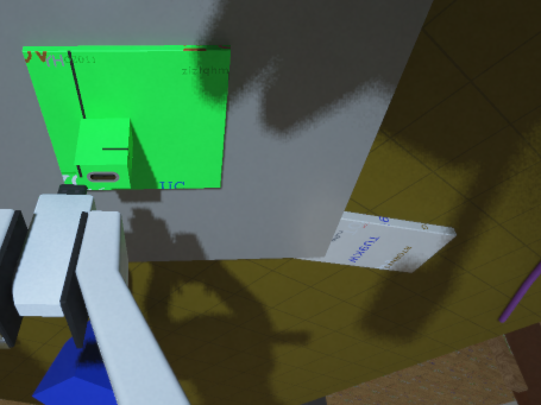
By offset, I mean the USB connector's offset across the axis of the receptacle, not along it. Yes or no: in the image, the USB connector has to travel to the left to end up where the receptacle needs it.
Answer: No

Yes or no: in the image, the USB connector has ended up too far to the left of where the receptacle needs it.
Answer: Yes

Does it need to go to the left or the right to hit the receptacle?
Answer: right

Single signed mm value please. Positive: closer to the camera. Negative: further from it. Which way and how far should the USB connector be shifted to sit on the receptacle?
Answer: -10

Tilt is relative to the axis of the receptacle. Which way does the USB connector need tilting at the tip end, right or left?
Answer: Left

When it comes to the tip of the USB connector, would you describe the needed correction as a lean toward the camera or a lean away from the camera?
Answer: Toward

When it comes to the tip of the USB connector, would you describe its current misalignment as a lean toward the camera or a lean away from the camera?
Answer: Away
